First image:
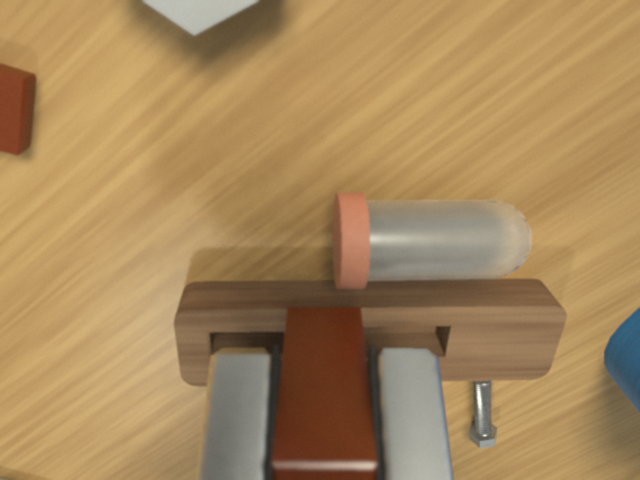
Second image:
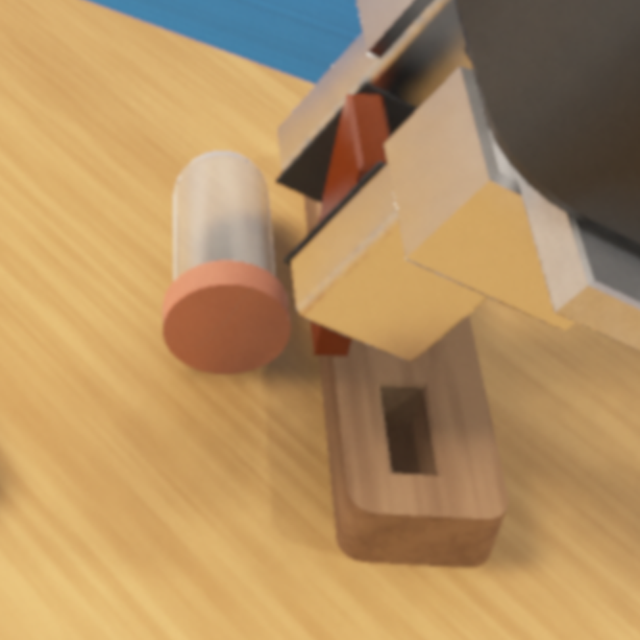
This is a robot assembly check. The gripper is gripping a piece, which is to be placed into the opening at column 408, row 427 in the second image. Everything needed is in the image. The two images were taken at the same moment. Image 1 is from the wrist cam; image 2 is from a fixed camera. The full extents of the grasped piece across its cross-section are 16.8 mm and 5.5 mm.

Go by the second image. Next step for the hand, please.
Tilt the piece's tail end 2° left and 3° away from the camera, pivoting on its tip. Move the piece 17 mm right and 15 mm towards the camera. Then push it straight in.
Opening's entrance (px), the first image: (247,344)
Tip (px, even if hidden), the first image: (324,315)
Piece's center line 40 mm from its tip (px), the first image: (324,466)
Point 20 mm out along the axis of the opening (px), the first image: (241,405)
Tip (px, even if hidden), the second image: (325,319)
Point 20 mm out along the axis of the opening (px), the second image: (431,338)
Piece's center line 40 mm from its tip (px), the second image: (369,138)
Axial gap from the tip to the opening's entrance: 5 mm
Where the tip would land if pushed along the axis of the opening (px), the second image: (321,340)
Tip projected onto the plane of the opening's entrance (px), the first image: (322,302)
